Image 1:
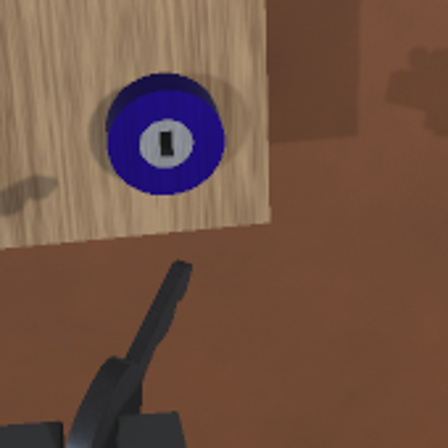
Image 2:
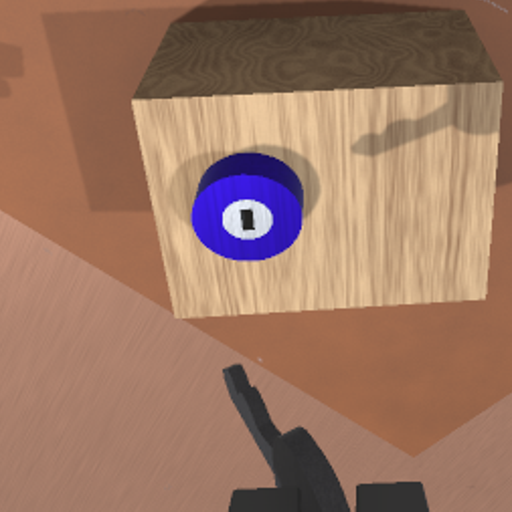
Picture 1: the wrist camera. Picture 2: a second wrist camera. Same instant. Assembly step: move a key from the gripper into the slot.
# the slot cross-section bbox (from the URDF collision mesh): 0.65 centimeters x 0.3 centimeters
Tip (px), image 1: (185, 265)
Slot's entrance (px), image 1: (166, 144)
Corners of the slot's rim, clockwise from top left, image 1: (159, 131), (172, 130), (173, 156), (160, 157)
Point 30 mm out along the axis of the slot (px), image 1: (182, 223)
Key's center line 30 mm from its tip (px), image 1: (112, 415)
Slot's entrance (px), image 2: (247, 219)
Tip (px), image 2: (229, 370)
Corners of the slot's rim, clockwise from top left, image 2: (239, 209), (252, 208), (254, 229), (242, 230)
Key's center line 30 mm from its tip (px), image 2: (303, 494)
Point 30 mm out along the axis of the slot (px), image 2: (232, 320)
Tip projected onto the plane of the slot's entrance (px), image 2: (250, 218)
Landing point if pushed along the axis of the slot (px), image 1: (162, 146)
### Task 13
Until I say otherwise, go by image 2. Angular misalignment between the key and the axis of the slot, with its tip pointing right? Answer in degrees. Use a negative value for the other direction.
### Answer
-25.7
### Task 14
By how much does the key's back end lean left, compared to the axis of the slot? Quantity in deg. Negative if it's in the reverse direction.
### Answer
-25.7
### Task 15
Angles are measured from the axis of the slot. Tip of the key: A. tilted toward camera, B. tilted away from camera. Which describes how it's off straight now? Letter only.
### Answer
B
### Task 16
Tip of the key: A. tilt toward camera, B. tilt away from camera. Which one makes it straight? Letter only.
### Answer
A
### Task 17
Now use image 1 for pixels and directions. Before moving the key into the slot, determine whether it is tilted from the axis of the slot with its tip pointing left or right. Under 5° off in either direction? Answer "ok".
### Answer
Right
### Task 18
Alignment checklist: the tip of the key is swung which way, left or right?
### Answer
right
